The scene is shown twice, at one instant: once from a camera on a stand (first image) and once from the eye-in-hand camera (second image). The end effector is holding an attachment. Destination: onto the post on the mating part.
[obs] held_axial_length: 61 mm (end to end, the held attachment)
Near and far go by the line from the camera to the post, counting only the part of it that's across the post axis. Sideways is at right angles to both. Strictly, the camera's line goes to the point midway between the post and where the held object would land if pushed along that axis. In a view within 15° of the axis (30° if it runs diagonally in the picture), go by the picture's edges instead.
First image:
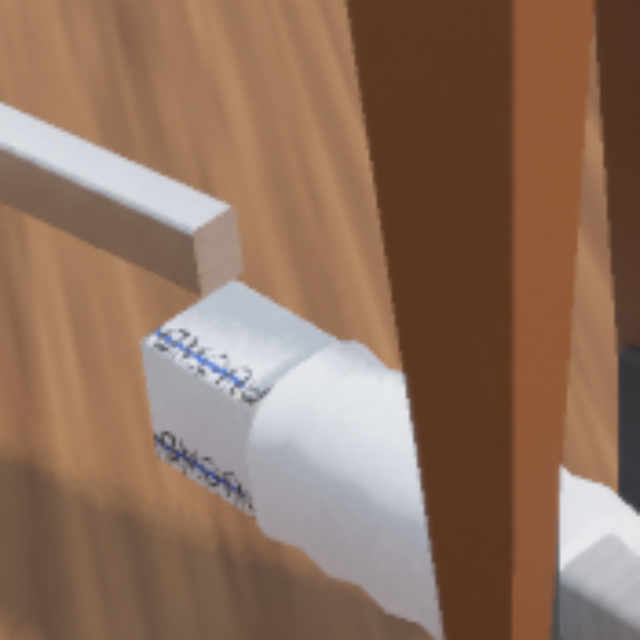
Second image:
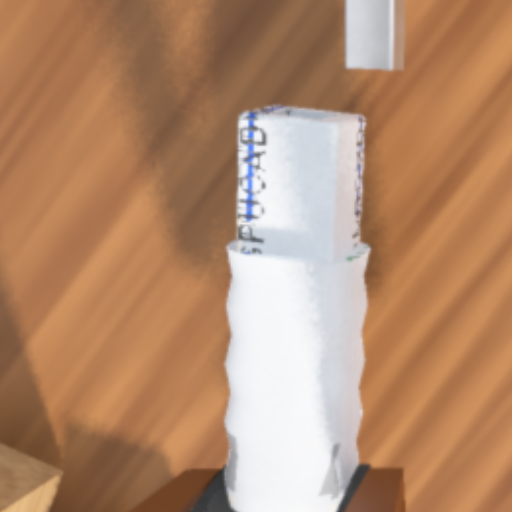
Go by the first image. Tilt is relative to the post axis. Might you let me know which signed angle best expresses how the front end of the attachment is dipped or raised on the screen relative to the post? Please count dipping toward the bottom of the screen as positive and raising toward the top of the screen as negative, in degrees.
-4°
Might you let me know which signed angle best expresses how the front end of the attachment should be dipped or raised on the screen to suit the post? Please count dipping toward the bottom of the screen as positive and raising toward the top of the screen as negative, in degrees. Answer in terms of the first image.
+4°
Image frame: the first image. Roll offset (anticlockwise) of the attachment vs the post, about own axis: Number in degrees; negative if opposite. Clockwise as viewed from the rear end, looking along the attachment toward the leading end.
1
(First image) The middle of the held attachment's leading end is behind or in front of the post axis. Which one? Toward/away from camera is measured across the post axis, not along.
In front
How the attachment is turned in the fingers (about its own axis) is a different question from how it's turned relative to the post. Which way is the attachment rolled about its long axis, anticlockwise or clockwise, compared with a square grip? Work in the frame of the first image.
Anticlockwise
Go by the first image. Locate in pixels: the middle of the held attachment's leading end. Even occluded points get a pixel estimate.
[195, 367]
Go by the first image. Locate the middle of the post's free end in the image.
[218, 252]
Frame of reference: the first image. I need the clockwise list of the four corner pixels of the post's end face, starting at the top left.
[192, 231], [234, 203], [244, 271], [202, 300]
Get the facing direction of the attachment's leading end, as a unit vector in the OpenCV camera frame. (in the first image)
[-0.66, -0.30, 0.68]
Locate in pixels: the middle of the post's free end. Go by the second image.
[375, 68]
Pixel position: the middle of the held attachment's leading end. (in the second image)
[304, 114]
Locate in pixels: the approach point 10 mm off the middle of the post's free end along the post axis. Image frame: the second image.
[374, 179]
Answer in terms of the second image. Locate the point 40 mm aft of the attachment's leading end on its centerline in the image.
[292, 503]
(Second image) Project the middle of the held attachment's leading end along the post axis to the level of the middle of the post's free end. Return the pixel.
[303, 65]
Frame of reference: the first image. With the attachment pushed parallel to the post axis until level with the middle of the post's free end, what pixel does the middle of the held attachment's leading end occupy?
[151, 346]
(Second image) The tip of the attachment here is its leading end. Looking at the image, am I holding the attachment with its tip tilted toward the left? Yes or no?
No
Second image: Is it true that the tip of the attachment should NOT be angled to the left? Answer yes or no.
no
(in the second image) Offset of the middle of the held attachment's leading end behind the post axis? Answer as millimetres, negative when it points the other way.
6
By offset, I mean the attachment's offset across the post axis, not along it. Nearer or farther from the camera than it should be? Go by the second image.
farther
